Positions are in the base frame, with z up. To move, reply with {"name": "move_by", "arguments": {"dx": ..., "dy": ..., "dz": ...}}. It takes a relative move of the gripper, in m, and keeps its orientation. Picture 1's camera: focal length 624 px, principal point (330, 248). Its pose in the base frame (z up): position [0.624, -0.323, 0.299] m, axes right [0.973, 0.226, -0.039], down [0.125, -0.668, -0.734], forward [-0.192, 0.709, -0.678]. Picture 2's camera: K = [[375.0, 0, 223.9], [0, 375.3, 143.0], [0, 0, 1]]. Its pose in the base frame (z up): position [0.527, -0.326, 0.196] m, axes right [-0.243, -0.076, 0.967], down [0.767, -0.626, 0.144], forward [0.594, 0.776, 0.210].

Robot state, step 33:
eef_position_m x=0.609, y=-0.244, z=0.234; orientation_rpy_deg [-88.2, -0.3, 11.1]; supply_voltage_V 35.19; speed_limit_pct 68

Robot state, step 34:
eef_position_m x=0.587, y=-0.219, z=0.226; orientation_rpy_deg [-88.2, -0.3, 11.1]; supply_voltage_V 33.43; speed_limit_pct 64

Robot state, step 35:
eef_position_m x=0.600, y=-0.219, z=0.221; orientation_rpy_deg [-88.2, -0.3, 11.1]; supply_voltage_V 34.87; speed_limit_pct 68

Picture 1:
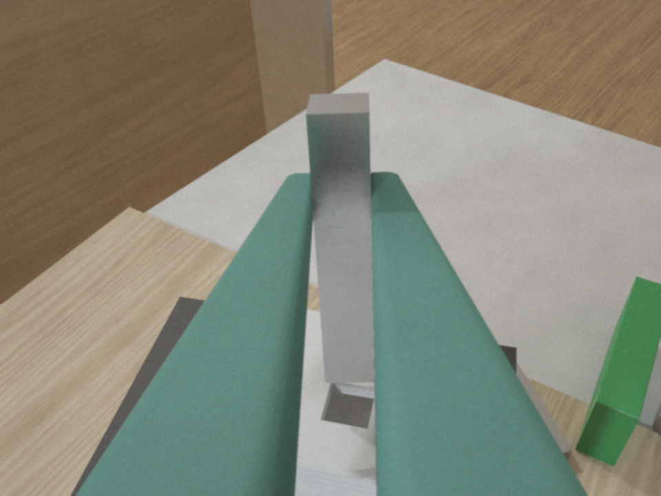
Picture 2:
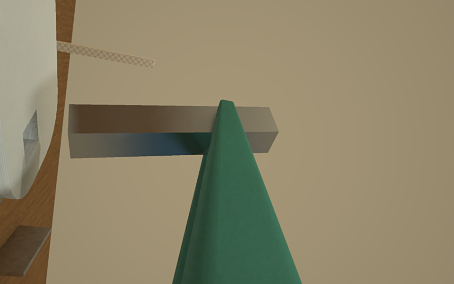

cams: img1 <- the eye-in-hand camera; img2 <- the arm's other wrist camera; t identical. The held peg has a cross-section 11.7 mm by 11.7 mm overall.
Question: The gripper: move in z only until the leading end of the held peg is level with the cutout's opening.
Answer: {"name": "move_by", "arguments": {"dx": 0.000, "dy": 0.000, "dz": -0.010}}

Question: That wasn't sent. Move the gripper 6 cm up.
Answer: {"name": "move_by", "arguments": {"dx": 0.000, "dy": 0.000, "dz": 0.060}}
